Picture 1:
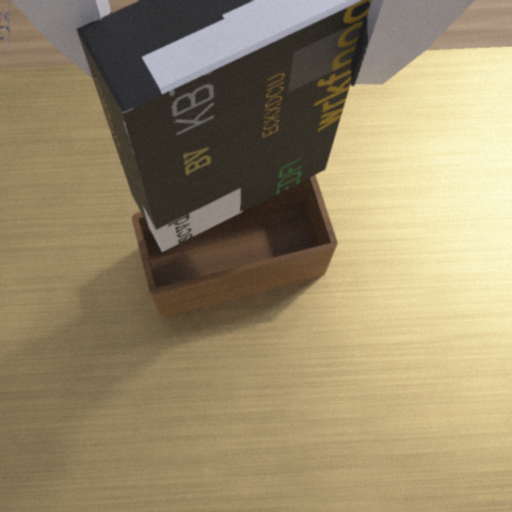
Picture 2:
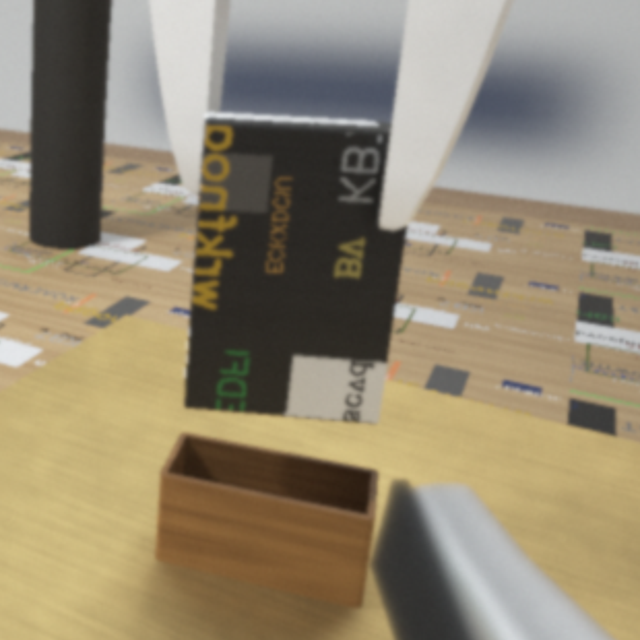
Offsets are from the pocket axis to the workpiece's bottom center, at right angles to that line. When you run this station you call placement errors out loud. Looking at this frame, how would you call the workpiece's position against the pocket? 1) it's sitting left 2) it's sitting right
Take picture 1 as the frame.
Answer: 1
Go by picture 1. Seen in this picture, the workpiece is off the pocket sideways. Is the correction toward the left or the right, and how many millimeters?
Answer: Toward the right, 2 mm
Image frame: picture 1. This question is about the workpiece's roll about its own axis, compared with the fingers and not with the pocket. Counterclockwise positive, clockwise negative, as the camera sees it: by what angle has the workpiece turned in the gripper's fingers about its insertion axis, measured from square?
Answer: 29°
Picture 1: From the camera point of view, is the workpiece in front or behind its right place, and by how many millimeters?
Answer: Behind, 5 mm
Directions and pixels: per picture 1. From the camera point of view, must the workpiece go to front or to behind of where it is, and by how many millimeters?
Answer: To front, 5 mm
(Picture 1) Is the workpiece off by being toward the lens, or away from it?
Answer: Away from the lens, 5 mm.
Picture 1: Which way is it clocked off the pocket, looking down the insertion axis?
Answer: Counterclockwise
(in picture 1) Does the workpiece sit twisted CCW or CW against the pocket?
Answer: It sits twisted 13° CCW.
